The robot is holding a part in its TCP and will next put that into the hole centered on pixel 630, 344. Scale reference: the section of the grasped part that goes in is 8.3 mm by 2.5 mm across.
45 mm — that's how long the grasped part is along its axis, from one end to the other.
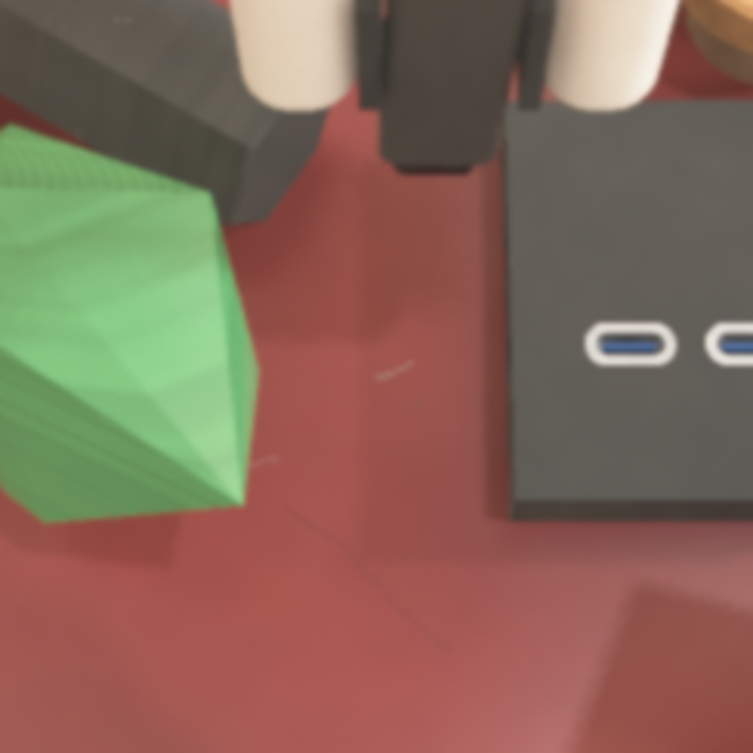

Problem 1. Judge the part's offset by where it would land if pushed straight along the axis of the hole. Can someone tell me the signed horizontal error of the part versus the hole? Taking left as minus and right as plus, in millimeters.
-25.7 mm
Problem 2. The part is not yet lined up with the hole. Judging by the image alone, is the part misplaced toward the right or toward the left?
Toward the left
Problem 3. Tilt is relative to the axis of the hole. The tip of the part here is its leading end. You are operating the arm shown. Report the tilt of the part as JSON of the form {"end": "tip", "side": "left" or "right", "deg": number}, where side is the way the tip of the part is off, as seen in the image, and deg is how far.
{"end": "tip", "side": "left", "deg": 2}
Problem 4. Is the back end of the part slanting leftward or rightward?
It slants rightward.
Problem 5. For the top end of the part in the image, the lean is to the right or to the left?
right
